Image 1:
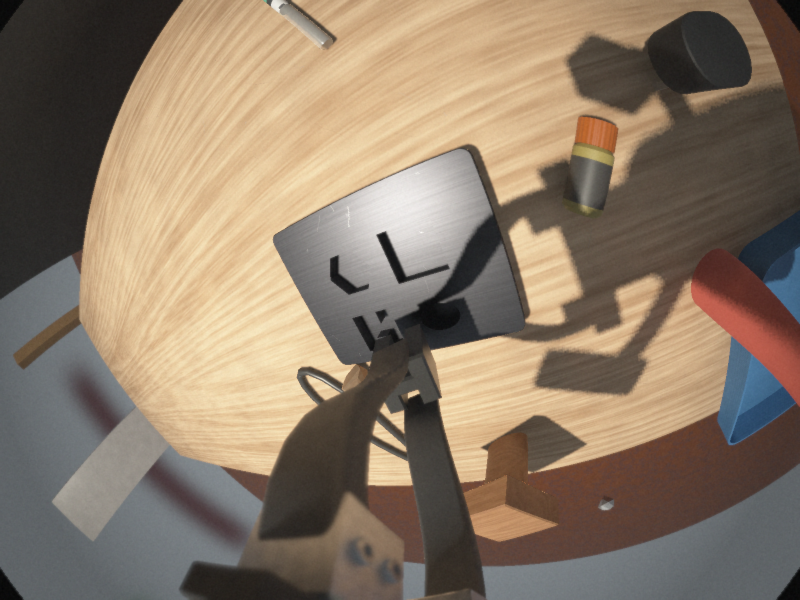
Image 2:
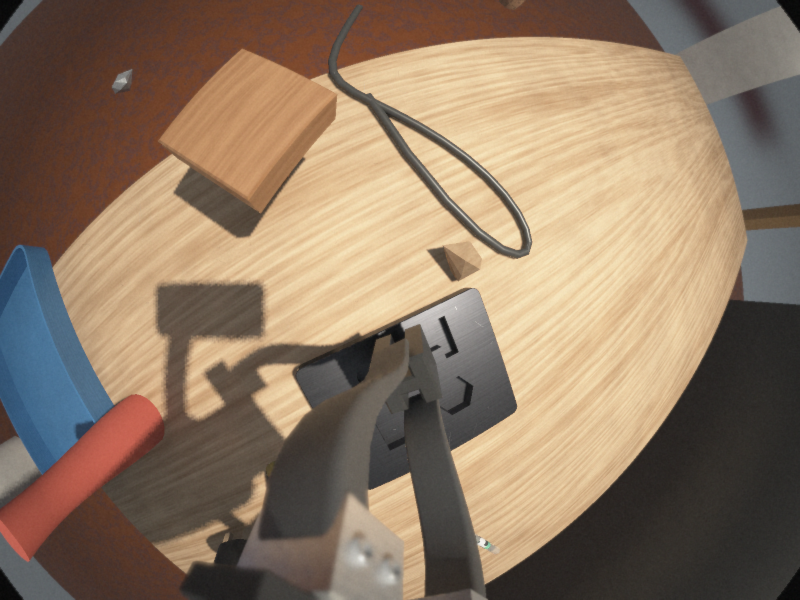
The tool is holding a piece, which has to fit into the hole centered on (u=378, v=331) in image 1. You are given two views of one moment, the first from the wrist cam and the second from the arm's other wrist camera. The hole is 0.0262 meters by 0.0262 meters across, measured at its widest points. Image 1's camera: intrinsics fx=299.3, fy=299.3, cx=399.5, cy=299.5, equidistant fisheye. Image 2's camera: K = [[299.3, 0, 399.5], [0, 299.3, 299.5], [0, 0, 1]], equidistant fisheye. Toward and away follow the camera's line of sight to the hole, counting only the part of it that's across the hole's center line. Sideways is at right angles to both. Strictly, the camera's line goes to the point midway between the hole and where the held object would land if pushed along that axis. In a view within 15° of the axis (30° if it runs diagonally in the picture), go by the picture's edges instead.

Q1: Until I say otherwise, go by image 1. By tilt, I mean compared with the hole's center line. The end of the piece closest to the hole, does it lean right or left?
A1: It leans left.
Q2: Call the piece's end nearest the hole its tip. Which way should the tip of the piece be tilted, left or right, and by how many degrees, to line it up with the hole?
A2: Right, 8 degrees
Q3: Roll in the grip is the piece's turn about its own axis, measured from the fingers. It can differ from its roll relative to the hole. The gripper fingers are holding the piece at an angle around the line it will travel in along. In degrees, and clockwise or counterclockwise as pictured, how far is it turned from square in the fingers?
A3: 6 degrees, clockwise
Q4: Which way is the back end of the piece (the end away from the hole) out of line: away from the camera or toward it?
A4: Toward it
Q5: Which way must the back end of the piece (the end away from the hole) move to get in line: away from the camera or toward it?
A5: Away from the camera
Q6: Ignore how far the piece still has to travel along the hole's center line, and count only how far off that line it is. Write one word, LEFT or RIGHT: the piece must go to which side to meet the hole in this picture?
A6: LEFT
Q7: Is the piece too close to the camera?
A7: Yes.
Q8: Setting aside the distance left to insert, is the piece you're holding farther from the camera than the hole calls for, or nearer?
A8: Nearer
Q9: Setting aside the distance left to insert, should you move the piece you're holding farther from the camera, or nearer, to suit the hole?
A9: Farther
